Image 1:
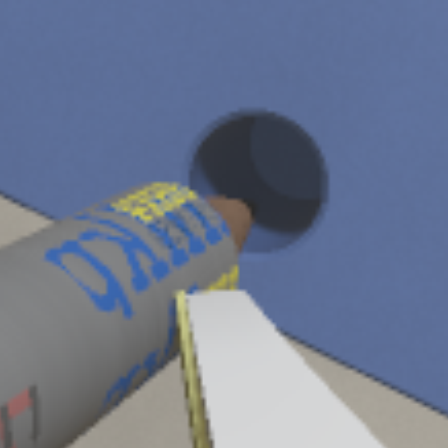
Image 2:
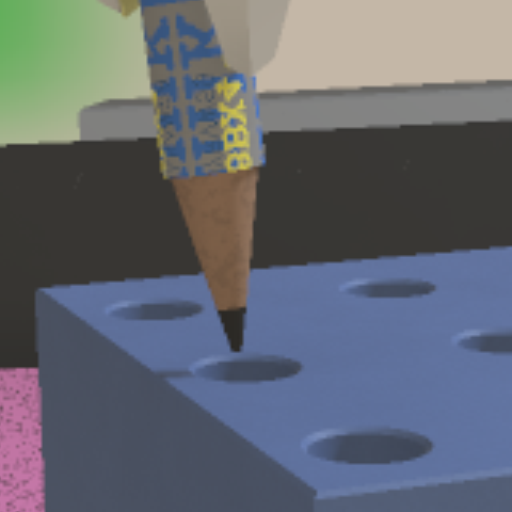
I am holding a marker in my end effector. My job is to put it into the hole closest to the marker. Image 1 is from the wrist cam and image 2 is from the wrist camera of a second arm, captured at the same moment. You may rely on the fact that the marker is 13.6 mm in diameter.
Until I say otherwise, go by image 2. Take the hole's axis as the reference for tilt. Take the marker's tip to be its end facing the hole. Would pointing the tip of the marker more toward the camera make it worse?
Yes
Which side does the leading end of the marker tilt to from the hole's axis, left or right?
Right
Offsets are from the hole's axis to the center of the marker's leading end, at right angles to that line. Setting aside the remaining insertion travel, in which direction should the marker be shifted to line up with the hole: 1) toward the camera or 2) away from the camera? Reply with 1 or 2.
2
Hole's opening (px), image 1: (254, 185)
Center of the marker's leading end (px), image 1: (251, 207)
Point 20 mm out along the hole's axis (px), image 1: (213, 219)
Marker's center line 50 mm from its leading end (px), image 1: (16, 354)
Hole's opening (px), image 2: (245, 367)
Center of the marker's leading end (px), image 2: (236, 351)
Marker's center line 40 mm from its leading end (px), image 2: (198, 45)
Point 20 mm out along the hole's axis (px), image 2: (244, 220)
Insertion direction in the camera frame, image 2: [0.02, 0.93, 0.37]
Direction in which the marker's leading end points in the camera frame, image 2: [0.14, 0.95, 0.29]
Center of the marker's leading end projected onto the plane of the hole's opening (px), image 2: (237, 370)
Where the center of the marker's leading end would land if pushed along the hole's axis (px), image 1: (256, 203)
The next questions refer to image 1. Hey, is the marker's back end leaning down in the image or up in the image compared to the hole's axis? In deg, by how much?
Down, 2°
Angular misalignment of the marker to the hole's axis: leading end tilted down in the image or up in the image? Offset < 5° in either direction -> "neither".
neither
